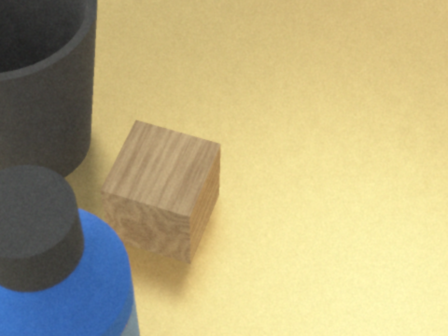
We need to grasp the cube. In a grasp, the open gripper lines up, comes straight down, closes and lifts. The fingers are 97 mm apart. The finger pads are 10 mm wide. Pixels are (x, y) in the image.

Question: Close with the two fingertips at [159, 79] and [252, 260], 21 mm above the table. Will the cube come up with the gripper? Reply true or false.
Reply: false
